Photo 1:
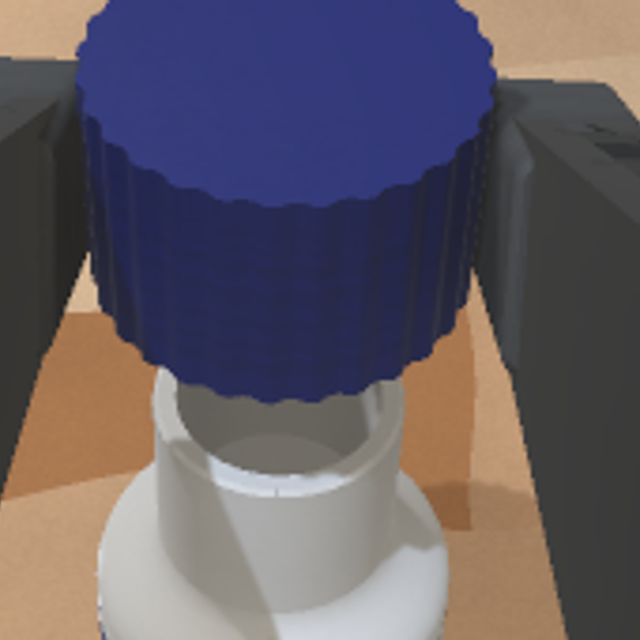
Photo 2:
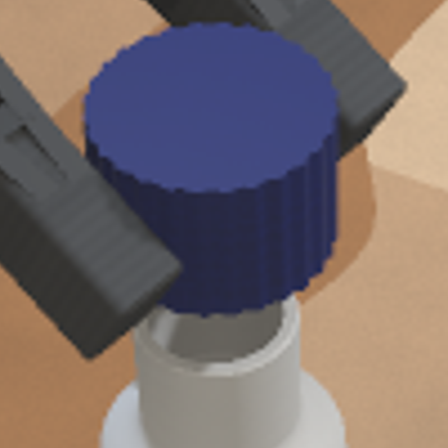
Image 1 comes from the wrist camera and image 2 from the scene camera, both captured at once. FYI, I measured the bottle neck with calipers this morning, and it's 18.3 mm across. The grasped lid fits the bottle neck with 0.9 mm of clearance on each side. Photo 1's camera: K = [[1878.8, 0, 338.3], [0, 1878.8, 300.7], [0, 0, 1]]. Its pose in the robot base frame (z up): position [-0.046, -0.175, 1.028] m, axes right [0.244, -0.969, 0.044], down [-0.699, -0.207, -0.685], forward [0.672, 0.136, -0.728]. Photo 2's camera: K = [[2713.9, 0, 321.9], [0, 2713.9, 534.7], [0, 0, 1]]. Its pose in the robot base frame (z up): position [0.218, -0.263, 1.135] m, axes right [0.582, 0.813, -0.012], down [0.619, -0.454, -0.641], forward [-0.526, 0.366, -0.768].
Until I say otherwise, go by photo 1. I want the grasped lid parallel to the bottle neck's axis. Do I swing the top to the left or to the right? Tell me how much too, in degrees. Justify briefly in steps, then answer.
Lower end at (282, 258)
10 mm back along its center line: (285, 148)
If it were straight, that would be at (286, 149)
The difference has a component of 0.9 px to the left
At about 15.67 px/mm, that's 0.9 / 15.67 = 0.1 mm
Its top leans asin(0.1 / 10) = 1° that way, so its lower end points to the right
Final answer: right, 1 deg
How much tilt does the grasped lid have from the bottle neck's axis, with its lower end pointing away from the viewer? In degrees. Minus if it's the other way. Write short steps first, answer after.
If it were straight, the grasped lid would be seen about 45° from end-on
It's seen about 45° from end-on
Its top leans 45 - 45 = 0°
Final answer: 0
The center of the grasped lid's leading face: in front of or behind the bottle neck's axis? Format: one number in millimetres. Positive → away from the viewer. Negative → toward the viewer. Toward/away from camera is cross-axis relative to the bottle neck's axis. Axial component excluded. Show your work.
Photo 1: lower end at (282, 258), bottle neck at (279, 393)
Photo 2: lower end at (216, 229), bottle neck at (215, 313)
Let g be the gap along the axis, d the offset away from photo 1's camera, and s the offset to the right in photo 1
s ≈ -0.1 mm
In photo 1 it looks 9.1 mm out along the axis: 0.65 g + 0.76 d = 9.1
In photo 2 it looks 8.8 mm out along the axis: 0.7 g - 0.5 d - 0.51 s = 8.8
Solving: g = 13.1 mm, d = 0.8 mm
Final answer: 0.8
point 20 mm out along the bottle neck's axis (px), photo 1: (286, 193)
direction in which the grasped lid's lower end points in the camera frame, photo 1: [-0.04, 0.69, 0.73]
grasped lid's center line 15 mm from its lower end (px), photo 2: (211, 121)
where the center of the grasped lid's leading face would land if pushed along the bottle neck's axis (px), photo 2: (221, 316)
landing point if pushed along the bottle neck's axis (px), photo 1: (278, 384)
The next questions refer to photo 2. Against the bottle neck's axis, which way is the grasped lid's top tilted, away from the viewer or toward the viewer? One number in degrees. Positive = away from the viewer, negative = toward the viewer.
0
